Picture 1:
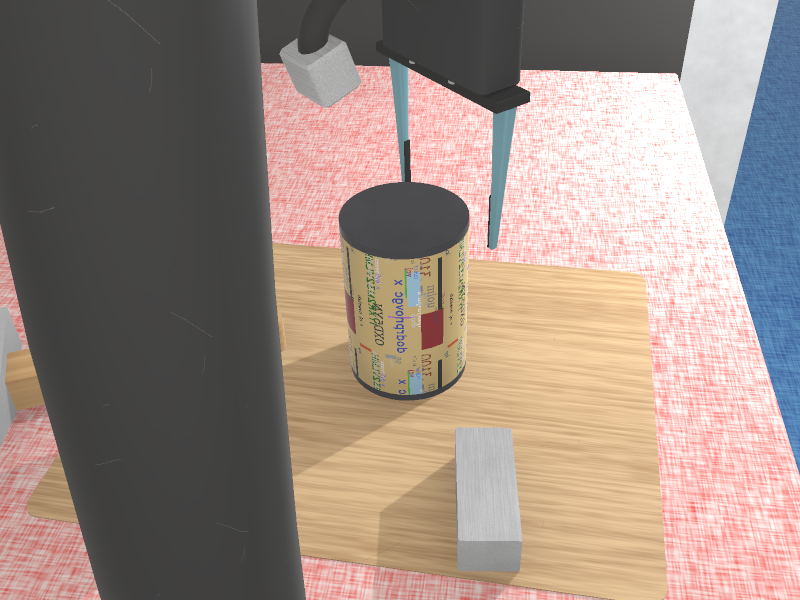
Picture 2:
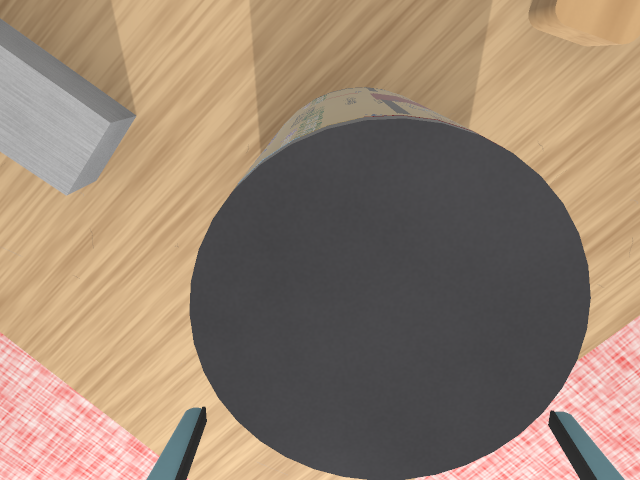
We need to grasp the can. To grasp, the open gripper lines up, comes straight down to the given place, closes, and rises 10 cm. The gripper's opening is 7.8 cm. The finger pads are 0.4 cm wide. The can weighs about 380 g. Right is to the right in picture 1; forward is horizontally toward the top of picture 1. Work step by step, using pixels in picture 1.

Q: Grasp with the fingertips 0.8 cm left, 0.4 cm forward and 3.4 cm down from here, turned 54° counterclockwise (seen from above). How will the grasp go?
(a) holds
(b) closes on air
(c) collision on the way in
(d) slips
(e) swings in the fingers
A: Open fingertips: (371, 260) and (497, 259)
Their height above the table: 6.3 cm
Way in: a finger hits the can at (366, 197).
Answer: c
